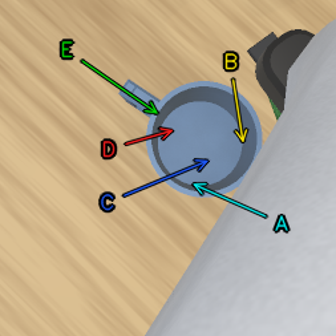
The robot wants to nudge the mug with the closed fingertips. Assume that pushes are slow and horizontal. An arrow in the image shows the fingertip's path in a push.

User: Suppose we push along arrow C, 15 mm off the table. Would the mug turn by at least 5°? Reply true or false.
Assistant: true
